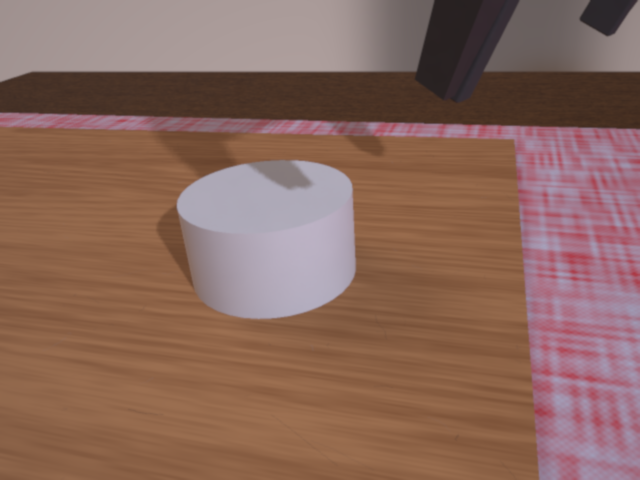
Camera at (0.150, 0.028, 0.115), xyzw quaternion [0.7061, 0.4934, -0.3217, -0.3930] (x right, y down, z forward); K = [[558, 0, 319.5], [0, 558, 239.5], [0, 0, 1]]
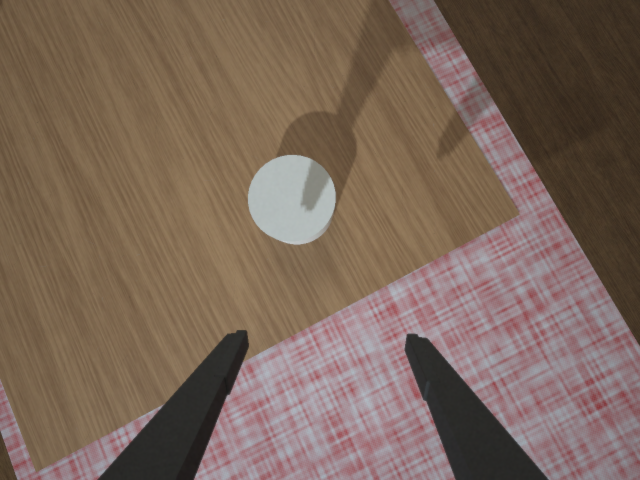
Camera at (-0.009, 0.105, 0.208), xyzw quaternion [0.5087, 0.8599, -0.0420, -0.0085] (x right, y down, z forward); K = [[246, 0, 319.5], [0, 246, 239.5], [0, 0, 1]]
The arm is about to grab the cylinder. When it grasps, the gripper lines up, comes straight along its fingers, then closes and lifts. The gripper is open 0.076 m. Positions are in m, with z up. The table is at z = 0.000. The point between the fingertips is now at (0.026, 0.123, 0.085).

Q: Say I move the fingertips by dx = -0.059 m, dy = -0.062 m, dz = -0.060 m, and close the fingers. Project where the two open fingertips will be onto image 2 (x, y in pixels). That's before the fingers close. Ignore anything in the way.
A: (242, 203) and (342, 204)

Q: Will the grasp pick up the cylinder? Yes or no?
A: Yes

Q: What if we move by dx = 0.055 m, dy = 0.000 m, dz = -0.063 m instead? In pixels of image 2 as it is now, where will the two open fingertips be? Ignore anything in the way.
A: (238, 378) and (342, 381)

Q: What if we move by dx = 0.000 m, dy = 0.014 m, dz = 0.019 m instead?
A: (262, 370) and (452, 375)

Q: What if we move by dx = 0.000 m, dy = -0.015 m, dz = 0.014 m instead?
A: (208, 331) and (383, 334)

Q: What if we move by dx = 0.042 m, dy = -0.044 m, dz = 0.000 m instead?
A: (129, 370) and (283, 374)
